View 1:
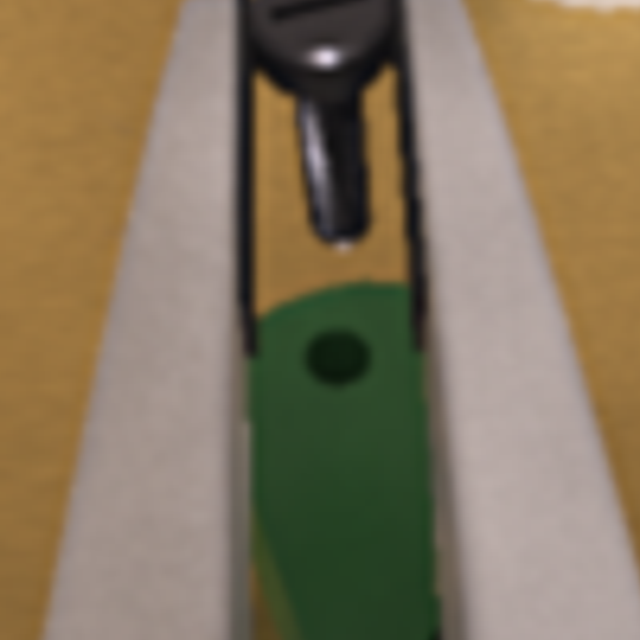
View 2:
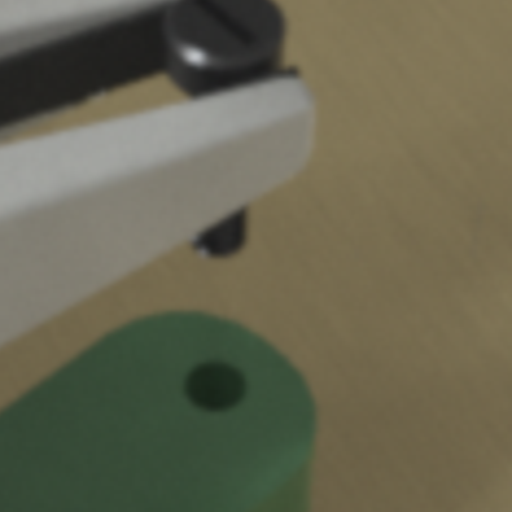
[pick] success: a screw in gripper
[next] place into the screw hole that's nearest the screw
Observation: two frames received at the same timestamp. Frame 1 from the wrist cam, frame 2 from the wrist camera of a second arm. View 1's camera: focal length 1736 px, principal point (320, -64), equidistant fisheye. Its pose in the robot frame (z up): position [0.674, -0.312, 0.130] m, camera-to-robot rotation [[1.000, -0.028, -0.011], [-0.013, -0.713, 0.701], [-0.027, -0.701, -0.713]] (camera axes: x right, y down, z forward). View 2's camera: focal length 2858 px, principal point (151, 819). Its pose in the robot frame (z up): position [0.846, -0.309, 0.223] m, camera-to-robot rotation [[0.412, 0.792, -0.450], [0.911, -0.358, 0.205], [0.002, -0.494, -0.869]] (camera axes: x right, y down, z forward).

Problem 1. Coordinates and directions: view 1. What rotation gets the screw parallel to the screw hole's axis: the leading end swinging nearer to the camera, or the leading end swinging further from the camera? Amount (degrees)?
1.3° further
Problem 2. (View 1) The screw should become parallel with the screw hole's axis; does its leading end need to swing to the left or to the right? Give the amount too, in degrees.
2.3° left
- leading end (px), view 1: (341, 222)
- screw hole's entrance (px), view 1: (337, 357)
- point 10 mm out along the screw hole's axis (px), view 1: (335, 305)
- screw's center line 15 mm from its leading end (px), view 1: (330, 116)
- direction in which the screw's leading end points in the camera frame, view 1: [0.07, 0.71, 0.70]
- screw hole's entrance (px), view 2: (215, 386)
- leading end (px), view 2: (217, 238)
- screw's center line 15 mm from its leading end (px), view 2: (221, 128)
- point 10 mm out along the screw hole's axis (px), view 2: (217, 326)
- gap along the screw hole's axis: 24.9 mm
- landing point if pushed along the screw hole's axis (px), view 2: (212, 393)
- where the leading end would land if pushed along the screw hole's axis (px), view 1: (345, 362)
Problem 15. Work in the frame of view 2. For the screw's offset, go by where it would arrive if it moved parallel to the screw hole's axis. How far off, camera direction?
1.0 mm too close to the camera.
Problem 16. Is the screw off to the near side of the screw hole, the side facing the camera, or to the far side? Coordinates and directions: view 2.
near
